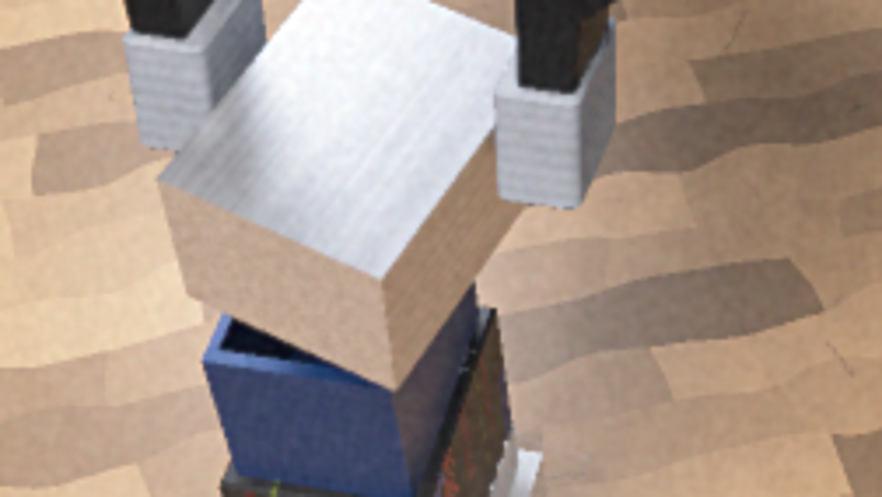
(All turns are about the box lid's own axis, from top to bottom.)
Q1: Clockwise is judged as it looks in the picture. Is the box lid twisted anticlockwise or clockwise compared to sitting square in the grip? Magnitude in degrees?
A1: 15 deg clockwise
